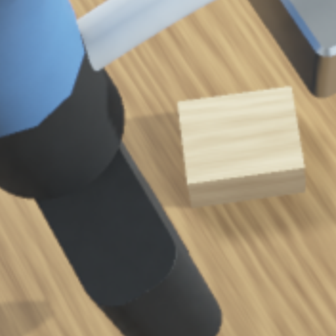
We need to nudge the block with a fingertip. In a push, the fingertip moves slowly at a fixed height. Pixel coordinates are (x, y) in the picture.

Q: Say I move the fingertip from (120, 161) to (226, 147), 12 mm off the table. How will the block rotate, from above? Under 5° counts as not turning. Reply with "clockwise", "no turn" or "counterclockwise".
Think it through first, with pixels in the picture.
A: In the picture, it goes mostly right.
The center of mass is at (241, 147).
The push's line passes through the center of mass.
Pushing right, through the center of mass, slides it with almost no turn.
Answer: no turn
